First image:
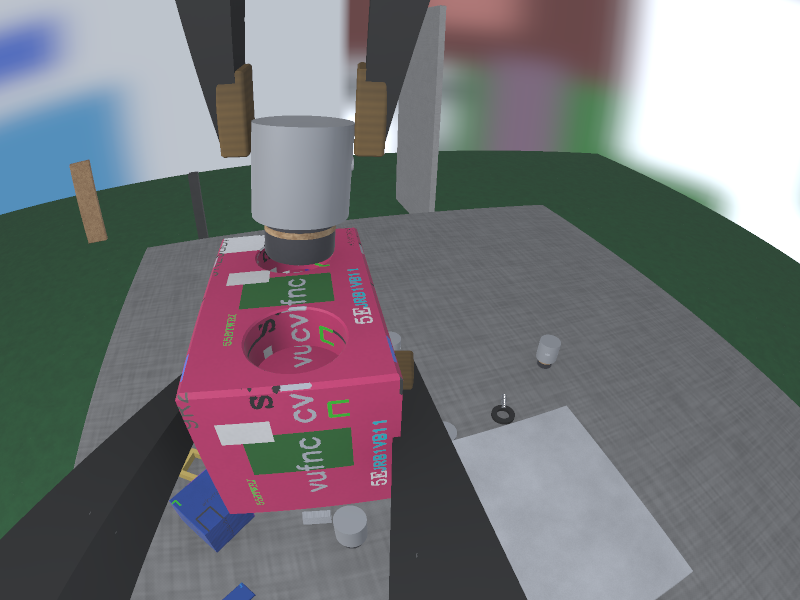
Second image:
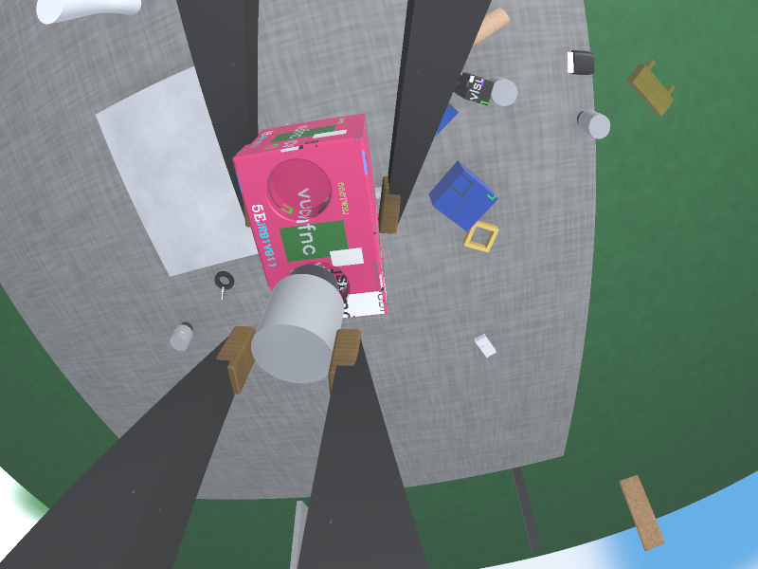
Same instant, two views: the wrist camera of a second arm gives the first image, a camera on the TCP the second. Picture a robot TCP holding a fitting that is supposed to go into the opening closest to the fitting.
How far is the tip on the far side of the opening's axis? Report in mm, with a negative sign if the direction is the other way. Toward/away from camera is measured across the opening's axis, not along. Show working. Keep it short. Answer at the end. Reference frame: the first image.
The first image: tip at [299, 251], opening at [294, 253]
The second image: tip at [313, 285], opening at [319, 288]
Let g be the gap along the axis, d the offset away from the first image's camera, and s the offset to the right in the first image
s ≈ 1.6 mm
In the first image it looks 0.5 mm out along the axis: 0.9 g + 0.44 d = 0.5
In the second image it looks -0.6 mm out along the axis: 0.57 g + 0.76 d + 0.31 s = -0.6
Solving: g = 2.0 mm, d = -2.9 mm
Final answer: -2.9

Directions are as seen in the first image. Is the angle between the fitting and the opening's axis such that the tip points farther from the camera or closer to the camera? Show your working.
Tip at [299, 251]
30 mm back along its center line: [302, 142]
If it were straight, that would be at [292, 143]
The difference has a component of 1.0 px farther from the camera
At about 0.82 px/mm, that's 1.0 / 0.82 = 1.2 mm
Its back end leans asin(1.2 / 30) = 2° that way, so its tip points closer to the camera
Final answer: closer
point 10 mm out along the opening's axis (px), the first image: [291, 220]
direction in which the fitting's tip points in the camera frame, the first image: [-0.10, 0.86, 0.49]
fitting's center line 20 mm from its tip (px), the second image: [301, 321]
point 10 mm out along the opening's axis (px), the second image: [317, 304]
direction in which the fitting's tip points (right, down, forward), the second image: [0.06, -0.60, 0.80]
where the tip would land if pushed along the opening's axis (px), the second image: [313, 281]
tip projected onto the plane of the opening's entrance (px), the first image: [300, 257]
